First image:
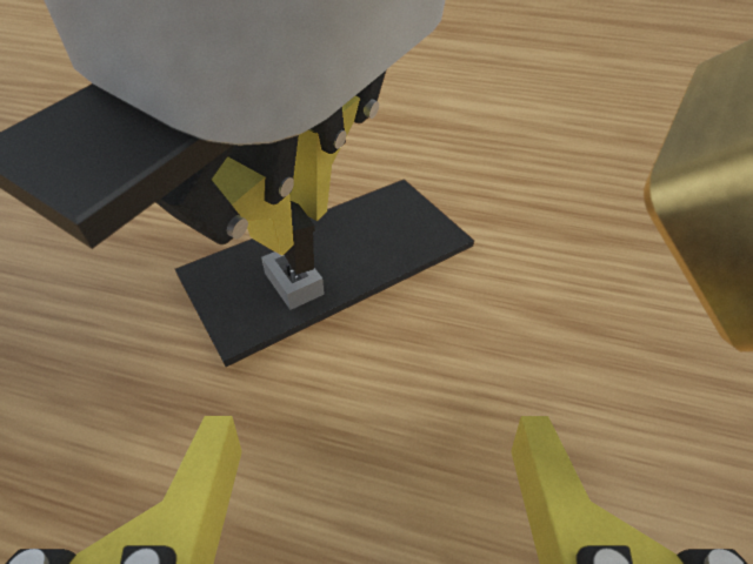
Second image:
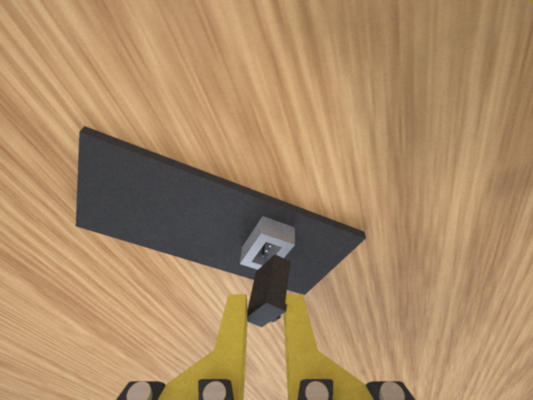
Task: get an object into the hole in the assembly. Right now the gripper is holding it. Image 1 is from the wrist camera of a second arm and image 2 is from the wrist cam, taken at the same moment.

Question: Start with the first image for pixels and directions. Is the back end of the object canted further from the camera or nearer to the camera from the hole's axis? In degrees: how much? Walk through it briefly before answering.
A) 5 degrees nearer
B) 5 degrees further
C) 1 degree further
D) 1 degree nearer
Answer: If it were straight, the object would be seen about 45° from end-on
It's seen about 50° from end-on
Its back end leans 50 - 45 = 5° further from the camera, so its leading end points nearer to the camera
Answer: B

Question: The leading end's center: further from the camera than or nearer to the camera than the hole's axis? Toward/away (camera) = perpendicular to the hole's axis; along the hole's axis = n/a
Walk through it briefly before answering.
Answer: The first image: leading end at (297, 260), hole at (291, 267)
The second image: leading end at (272, 265), hole at (266, 254)
Let g be the gap along the axis, d the offset away from the first image's camera, and s the offset to the right in the first image
s ≈ 2.1 mm
In the first image it looks 1.7 mm out along the axis: 0.7 g + 0.71 d - 0.01 s = 1.7
In the second image it looks 2.3 mm across the axis (right is positive): -0.68 d - 0.73 s = 2.3
Solving: g = 8.2 mm, d = -5.6 mm
Answer: nearer

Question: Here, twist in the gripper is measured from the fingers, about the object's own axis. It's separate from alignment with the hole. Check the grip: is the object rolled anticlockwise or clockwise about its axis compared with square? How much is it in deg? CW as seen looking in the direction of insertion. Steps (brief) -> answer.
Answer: Across its leading end, its midline runs from (288, 263) to (306, 258)
Square in the fingers, that would run from (291, 265) to (303, 255)
So it's rolled about 29° clockwise
Answer: clockwise, 29 degrees

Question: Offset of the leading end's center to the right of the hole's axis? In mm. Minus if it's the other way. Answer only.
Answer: 2.1
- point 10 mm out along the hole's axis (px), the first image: (287, 244)
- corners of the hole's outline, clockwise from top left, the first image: (274, 259), (290, 252), (309, 276), (291, 283)
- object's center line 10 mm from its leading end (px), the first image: (295, 233)
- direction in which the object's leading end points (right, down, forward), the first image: [-0.06, 0.74, 0.67]
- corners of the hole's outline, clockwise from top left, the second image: (265, 241), (282, 247), (266, 266), (251, 261)
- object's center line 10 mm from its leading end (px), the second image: (267, 295)
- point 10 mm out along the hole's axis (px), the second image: (264, 280)
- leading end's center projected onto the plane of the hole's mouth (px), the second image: (273, 244)
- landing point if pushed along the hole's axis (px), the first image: (300, 279)

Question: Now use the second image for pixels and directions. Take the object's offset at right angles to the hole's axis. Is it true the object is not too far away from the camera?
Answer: Yes
